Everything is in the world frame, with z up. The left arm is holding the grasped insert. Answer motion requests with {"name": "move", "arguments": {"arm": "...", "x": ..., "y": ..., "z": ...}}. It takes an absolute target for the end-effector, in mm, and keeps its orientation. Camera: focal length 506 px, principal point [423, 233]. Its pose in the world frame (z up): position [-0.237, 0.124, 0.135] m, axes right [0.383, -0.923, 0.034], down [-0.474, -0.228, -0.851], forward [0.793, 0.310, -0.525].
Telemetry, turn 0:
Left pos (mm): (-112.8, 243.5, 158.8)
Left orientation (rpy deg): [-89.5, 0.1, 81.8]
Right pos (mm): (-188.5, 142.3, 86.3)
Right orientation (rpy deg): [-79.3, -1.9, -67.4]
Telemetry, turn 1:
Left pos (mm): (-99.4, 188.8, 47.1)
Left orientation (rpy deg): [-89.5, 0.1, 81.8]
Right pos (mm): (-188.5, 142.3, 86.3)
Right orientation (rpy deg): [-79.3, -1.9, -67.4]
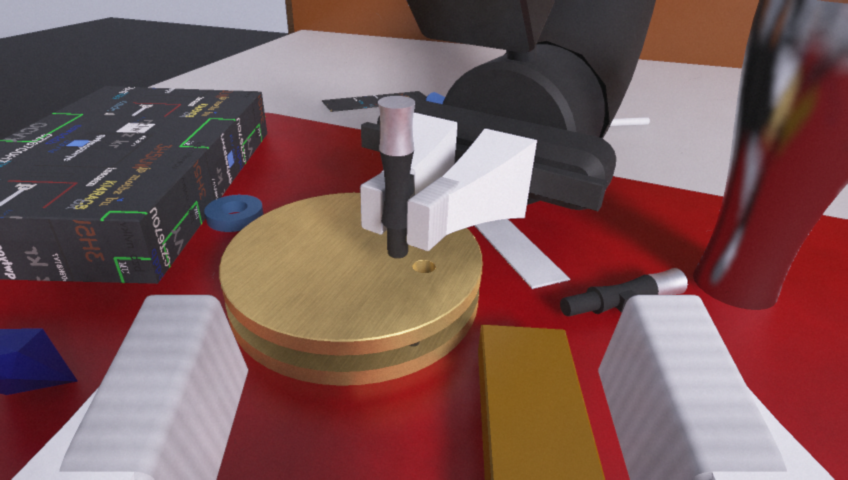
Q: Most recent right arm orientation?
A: [-79.3, -1.9, -67.4]
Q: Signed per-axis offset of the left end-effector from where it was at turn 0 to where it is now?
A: (13.4, -54.7, -111.7)
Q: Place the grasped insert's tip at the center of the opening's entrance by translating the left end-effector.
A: {"name": "move", "arguments": {"arm": "left", "x": -89.7, "y": 181.9, "z": 36.7}}
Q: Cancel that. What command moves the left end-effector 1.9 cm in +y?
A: {"name": "move", "arguments": {"arm": "left", "x": -99.4, "y": 207.8, "z": 47.1}}
